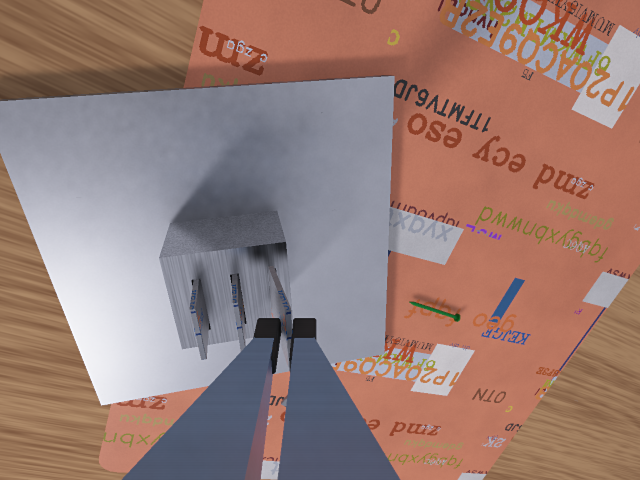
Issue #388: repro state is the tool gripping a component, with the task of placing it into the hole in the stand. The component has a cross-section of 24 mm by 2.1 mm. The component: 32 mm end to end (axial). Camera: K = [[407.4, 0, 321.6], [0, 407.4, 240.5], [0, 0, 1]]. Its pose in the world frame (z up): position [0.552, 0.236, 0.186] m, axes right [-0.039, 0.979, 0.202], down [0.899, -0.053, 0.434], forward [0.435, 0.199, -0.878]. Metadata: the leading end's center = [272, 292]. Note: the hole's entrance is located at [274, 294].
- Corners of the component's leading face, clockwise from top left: [268, 266], [273, 265], [276, 316], [271, 317]
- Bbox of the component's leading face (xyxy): [268, 265, 276, 317]
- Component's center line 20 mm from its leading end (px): [282, 319]
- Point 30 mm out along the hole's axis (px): [282, 340]
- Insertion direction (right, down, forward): [-0.20, -0.43, 0.88]
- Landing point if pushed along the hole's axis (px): [271, 285]
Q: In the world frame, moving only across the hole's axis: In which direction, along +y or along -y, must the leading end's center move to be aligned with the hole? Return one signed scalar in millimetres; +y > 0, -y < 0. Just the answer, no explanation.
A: 1.3
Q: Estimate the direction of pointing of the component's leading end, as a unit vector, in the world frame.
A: [0.05, -0.09, -1.00]
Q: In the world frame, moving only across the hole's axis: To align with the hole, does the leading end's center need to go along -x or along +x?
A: +x
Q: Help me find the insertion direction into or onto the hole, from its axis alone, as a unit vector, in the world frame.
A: [0.00, 0.00, -1.00]
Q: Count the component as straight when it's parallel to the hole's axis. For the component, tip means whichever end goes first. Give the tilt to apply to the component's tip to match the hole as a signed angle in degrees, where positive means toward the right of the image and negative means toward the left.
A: +5°
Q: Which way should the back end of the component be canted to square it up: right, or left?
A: It should be canted left.
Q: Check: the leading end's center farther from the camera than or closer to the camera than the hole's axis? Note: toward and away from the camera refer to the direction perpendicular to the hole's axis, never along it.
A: Closer
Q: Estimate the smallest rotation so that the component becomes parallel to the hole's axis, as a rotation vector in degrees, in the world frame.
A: [5, 3, 0]
